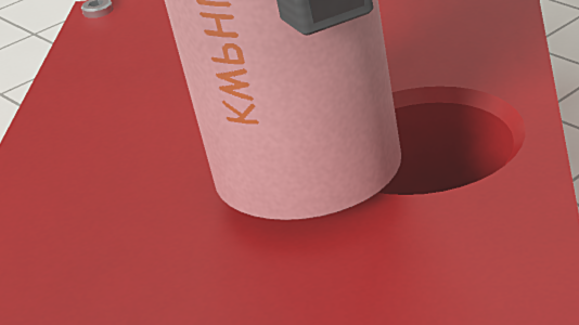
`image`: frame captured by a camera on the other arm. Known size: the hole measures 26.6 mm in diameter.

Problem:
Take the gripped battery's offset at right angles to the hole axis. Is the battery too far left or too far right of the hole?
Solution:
left
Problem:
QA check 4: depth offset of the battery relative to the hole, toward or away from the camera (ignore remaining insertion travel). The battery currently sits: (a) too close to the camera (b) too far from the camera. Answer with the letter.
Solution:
a
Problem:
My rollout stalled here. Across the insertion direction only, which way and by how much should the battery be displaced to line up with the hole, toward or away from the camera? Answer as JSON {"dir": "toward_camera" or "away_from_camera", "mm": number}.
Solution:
{"dir": "away_from_camera", "mm": 7.9}
